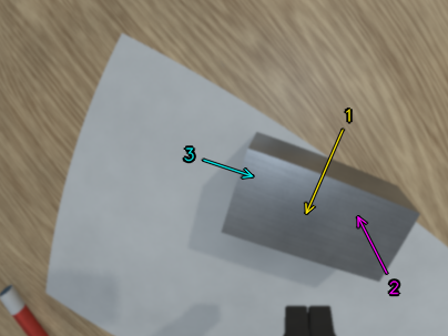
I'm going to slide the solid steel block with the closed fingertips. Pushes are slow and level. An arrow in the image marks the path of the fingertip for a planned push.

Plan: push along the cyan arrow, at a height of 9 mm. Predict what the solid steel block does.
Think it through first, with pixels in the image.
The push goes from [203, 159] to [252, 176].
In the image, it goes mostly right.
The center of mass is at [319, 206]. Projected to the push's height, it's at [317, 198].
The push's line passes through the center of mass.
Pushing right, through the center of mass, slides it with almost no turn.
Answer: It slides along with almost no turn.
